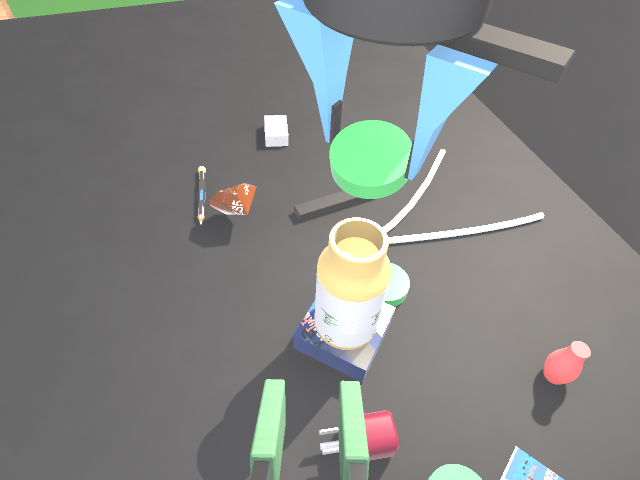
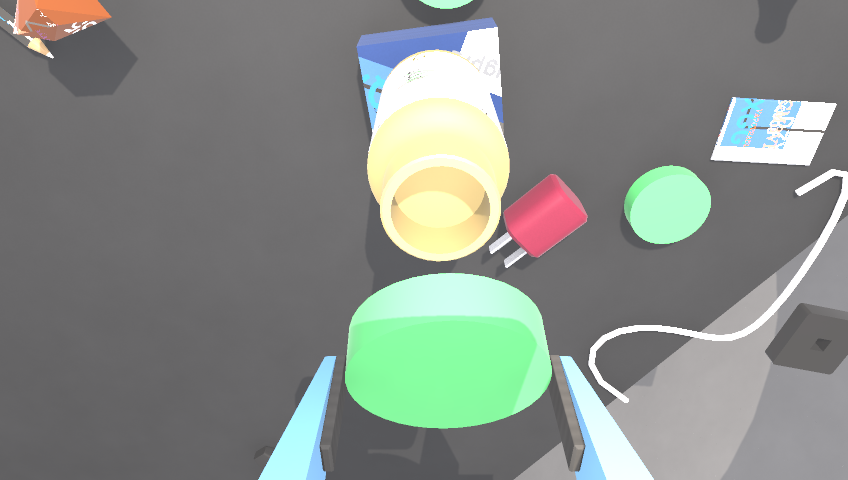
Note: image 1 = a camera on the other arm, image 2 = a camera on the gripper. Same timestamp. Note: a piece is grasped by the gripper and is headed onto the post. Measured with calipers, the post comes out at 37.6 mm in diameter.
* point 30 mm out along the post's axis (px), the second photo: [443, 266]
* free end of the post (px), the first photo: [358, 238]
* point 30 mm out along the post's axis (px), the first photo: [364, 205]
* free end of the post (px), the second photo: [440, 212]
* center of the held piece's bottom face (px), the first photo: [370, 165]
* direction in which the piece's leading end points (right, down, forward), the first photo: [0.10, 0.47, 0.88]
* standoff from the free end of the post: 58.5 mm
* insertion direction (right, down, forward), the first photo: [-0.03, 0.65, 0.76]
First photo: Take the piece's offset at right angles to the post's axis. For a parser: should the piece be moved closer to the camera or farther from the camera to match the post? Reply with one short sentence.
It should be moved closer to the camera.
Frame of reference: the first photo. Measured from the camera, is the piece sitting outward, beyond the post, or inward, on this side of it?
Outward
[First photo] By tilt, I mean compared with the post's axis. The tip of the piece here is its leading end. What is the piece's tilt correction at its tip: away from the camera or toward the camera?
The tip needs 14° toward the camera.
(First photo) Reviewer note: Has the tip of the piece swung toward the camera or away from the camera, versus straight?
The tip has swung 14° away from the camera.
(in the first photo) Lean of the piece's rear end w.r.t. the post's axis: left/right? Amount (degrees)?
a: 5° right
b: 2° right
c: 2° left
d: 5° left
d
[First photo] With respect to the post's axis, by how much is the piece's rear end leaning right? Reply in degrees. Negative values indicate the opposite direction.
-5
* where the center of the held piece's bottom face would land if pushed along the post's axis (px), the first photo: [359, 237]
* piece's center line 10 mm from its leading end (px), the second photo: [447, 375]
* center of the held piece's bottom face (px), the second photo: [445, 334]
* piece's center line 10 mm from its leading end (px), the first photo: [371, 153]
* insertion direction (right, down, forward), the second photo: [0.00, -0.52, 0.85]
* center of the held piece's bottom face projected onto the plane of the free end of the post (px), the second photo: [439, 208]
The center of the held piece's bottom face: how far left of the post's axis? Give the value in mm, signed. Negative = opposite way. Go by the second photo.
0.2
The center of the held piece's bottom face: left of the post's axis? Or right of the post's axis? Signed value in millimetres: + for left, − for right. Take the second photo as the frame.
0.2
